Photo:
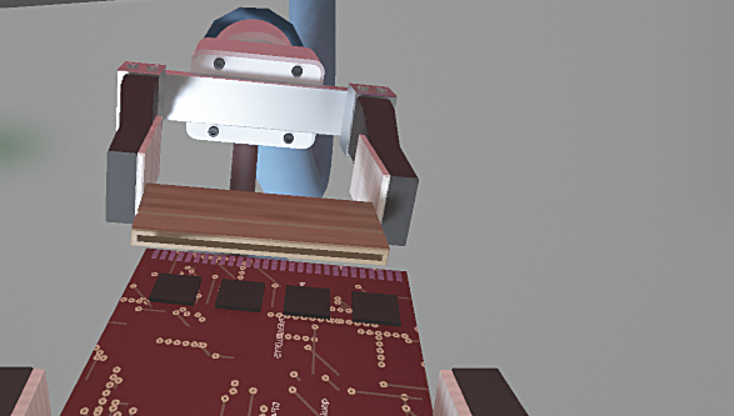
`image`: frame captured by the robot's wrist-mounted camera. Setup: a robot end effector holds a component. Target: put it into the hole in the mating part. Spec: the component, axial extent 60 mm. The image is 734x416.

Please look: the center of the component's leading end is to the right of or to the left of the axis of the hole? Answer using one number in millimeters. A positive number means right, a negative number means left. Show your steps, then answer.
Leading end at (273, 261), hole at (261, 248)
Gap along the axis ≈ 8.0 mm
Pushed straight in, it lands at (272, 241)
Its miss has a component of 11.1 px right
Scale that way ≈ 4.04 px/mm
Offset = 11.1 / 4.04 = 2.7 mm
=> 2.7
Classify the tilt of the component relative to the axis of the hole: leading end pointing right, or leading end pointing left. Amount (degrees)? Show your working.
Leading end at (273, 261)
30 mm back along its center line: (257, 360)
If it were straight, that would be at (279, 362)
The difference has a component of 22.1 px left
At about 5.41 px/mm, that's 22.1 / 5.41 = 4.1 mm
Its rear end leans asin(4.1 / 30) = 8° that way, so its leading end points right
=> right, 8°
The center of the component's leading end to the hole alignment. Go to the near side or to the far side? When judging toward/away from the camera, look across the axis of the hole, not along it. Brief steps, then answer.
Leading end at (273, 261), hole at (261, 248)
Gap along the axis ≈ 8.0 mm
Pushed straight in, it lands at (272, 241)
Its miss has a component of 6.0 px to the near side
Scale that way ≈ 3.36 px/mm
Offset = 6.0 / 3.36 = 1.8 mm
=> far side
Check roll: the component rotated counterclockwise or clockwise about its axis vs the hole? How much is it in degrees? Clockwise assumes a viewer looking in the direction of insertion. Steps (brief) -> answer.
Across its leading end, its midline runs from (150, 250) to (401, 273)
Matched to the hole, that would run from (150, 241) to (399, 282)
So it's rolled about 5° counterclockwise
=> counterclockwise, 5°
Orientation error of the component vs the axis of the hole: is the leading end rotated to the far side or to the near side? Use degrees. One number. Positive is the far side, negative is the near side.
1
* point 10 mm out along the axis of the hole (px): (262, 274)
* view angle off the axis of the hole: 36°
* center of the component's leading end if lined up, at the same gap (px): (261, 268)
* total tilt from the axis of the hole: 8°
